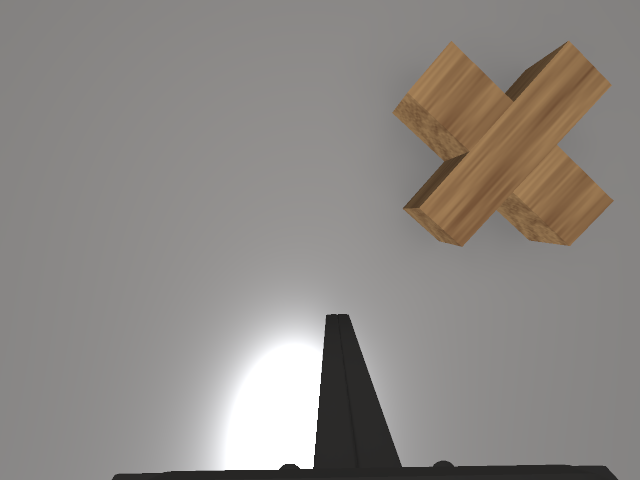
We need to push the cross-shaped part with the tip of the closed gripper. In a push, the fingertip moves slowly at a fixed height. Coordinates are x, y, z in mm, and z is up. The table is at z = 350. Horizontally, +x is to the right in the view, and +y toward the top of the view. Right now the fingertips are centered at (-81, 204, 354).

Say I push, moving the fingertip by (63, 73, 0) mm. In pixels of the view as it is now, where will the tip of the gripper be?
(457, 184)

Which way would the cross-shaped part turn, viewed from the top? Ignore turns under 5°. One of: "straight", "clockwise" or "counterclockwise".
straight
